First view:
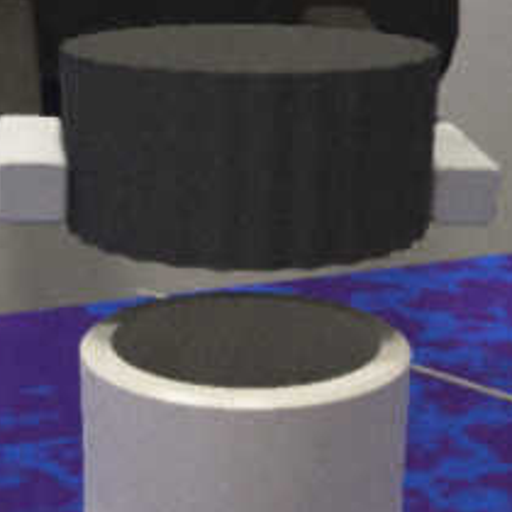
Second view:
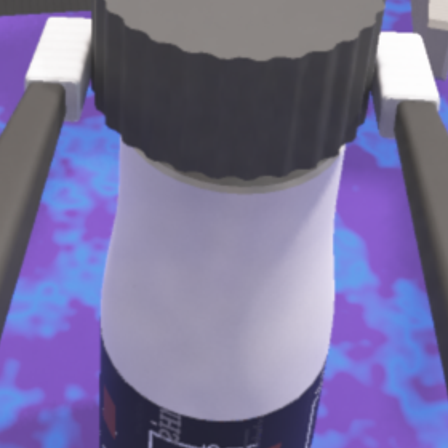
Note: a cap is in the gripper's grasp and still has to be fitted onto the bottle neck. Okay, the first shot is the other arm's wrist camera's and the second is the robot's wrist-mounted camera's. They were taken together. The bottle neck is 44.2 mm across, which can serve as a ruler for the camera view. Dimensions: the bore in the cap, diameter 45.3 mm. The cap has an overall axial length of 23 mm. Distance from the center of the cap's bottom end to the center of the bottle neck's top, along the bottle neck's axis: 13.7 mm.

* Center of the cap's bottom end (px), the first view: (246, 220)
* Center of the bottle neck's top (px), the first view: (245, 338)
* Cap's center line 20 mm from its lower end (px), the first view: (249, 72)
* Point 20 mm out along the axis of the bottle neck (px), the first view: (247, 192)
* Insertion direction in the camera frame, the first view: [-0.01, 0.93, 0.37]
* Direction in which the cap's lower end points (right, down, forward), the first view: [-0.01, 0.93, 0.37]
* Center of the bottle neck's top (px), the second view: (233, 111)
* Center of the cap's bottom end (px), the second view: (229, 85)
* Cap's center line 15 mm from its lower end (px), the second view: (235, 15)
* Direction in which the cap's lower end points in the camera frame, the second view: [-0.04, 0.86, 0.50]
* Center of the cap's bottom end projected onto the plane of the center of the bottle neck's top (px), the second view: (224, 144)
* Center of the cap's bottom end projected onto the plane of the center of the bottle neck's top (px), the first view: (245, 314)
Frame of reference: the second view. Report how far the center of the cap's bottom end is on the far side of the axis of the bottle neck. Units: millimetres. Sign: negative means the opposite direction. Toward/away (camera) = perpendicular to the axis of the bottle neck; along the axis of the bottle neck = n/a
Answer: -10
